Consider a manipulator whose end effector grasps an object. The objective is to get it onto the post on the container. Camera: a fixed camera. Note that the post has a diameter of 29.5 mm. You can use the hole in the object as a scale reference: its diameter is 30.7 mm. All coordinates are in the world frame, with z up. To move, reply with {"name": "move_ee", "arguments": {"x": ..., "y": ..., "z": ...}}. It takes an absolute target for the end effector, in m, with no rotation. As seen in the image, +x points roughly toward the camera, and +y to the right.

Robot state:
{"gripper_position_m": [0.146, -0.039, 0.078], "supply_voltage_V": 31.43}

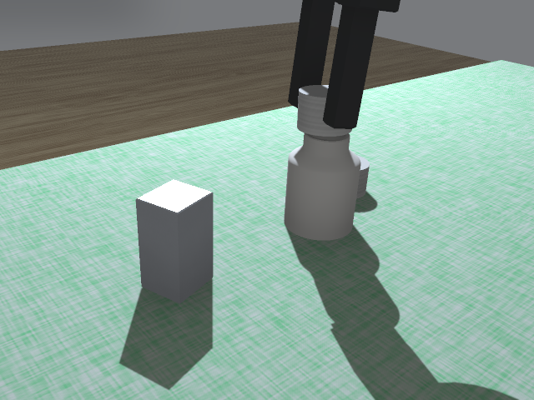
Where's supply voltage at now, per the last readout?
31.43 V
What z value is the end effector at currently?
0.078
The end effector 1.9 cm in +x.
{"name": "move_ee", "arguments": {"x": 0.165, "y": -0.039, "z": 0.078}}
